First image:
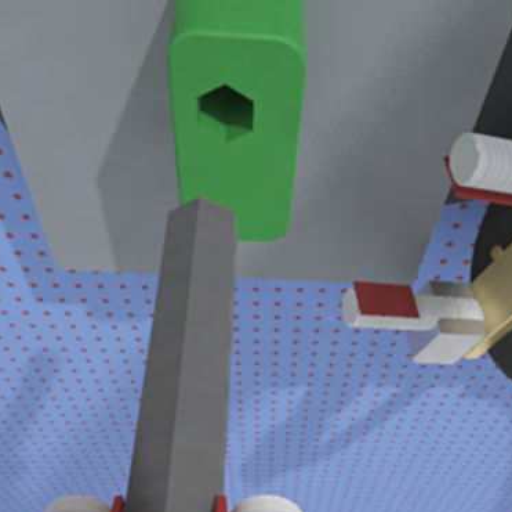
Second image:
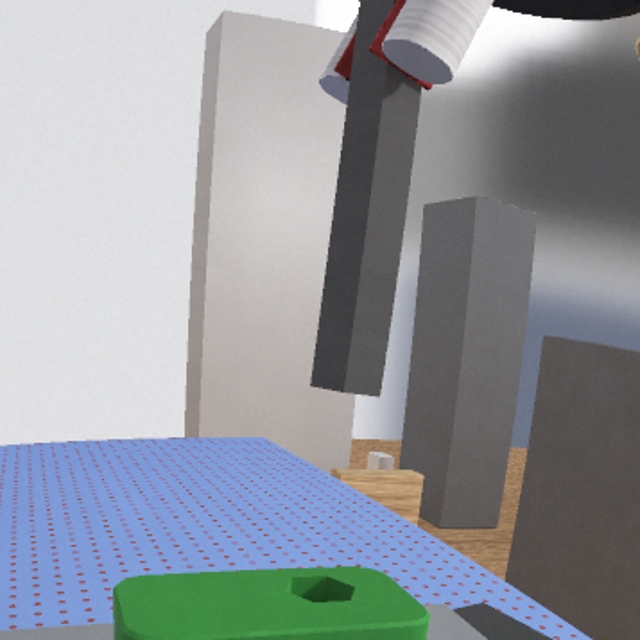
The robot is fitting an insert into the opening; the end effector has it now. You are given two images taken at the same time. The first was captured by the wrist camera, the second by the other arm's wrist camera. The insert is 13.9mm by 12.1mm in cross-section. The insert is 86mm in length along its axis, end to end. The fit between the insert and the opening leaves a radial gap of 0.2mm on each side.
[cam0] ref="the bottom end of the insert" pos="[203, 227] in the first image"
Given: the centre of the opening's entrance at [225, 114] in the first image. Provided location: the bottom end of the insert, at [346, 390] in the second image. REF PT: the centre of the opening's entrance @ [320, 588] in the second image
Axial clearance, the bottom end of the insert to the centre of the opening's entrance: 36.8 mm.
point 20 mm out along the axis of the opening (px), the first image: [220, 176]
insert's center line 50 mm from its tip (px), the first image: [179, 468]
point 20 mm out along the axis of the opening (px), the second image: [330, 484]
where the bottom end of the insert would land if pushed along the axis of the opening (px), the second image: [327, 583]
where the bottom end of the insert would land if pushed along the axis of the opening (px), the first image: [214, 104]
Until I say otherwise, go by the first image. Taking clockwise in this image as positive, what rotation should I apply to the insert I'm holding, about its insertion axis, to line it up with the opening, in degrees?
+3.9°
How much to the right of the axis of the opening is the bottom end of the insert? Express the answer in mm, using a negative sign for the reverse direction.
-2.5
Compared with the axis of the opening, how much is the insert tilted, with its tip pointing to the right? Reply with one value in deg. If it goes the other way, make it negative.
0.4
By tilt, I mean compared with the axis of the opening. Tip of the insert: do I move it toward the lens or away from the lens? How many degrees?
Toward the lens, 3.4°
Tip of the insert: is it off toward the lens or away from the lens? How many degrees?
Away from the lens, 3.4°
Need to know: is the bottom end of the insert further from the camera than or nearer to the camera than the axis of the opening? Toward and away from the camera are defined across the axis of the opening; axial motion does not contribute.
nearer
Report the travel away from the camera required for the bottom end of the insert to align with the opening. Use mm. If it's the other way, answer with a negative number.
2.1
